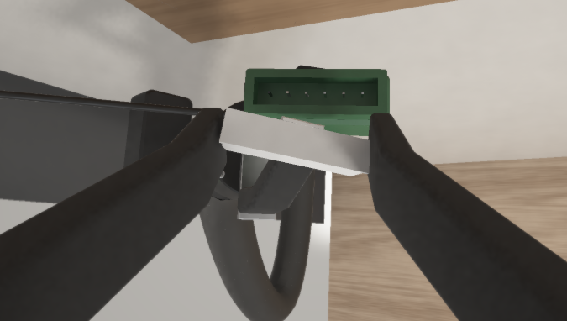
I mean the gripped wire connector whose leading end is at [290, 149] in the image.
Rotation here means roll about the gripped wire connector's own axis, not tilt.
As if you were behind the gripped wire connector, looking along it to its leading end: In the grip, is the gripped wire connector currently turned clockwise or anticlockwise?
Clockwise
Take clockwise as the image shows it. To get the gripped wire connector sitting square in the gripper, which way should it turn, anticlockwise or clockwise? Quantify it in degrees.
Anticlockwise, 9°
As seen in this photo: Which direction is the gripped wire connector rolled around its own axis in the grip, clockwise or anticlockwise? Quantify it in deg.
Clockwise, 9°
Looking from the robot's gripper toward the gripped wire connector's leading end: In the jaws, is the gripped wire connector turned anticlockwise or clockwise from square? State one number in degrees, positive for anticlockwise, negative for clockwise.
-9
